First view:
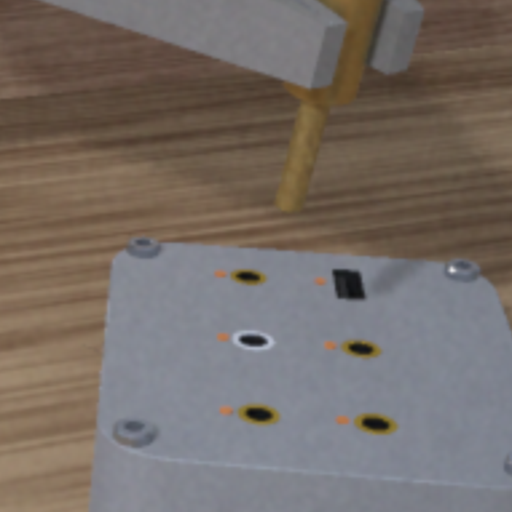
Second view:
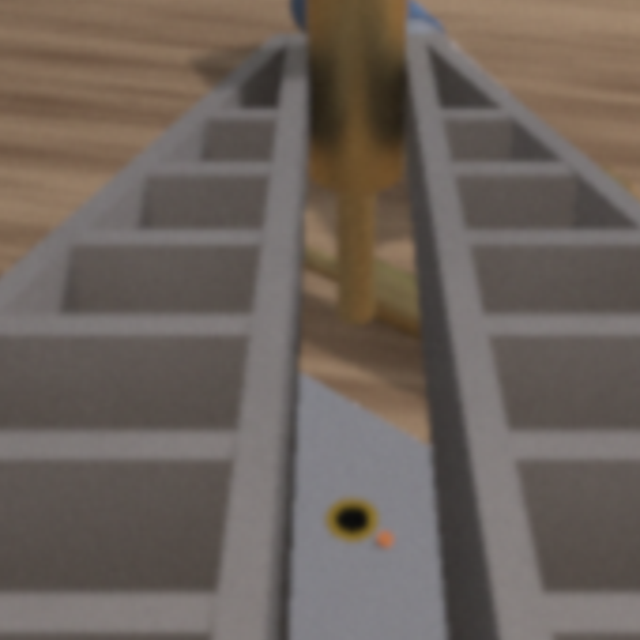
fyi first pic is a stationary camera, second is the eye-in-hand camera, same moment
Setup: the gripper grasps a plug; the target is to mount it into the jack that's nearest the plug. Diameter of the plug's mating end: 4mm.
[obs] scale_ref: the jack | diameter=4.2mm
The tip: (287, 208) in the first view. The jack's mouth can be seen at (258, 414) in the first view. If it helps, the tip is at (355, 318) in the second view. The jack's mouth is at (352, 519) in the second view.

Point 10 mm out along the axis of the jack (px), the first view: (268, 355)
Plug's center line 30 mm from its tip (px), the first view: (342, 1)
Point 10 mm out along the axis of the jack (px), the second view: (353, 462)
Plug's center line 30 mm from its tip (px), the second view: (356, 61)
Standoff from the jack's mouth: 33 mm
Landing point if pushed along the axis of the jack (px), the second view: (352, 523)
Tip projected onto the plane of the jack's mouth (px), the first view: (255, 412)
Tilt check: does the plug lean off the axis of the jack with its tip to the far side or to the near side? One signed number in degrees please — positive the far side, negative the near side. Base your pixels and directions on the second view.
-7
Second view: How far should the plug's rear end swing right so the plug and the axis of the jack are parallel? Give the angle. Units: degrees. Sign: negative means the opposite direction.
0
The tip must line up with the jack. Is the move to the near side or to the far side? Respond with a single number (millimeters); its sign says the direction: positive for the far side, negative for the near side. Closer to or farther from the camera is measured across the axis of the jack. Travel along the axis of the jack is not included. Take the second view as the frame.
1
